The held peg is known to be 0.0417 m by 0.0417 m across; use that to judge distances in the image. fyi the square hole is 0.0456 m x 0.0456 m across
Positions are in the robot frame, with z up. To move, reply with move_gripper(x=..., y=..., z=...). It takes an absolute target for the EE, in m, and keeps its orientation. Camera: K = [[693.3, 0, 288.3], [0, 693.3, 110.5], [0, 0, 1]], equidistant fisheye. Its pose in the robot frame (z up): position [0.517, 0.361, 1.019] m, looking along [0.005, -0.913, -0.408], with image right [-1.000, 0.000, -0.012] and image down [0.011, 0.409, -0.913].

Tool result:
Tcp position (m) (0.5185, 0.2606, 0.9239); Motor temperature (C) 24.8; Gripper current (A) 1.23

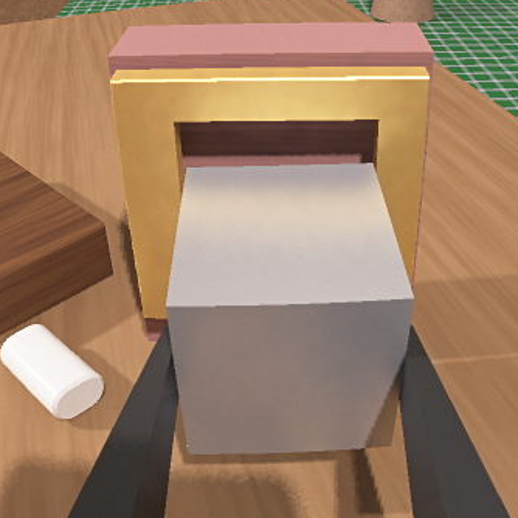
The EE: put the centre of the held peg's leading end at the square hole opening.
move_gripper(x=0.5190, y=0.2581, z=0.9316)
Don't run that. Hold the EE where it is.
move_gripper(x=0.5185, y=0.2606, z=0.9239)
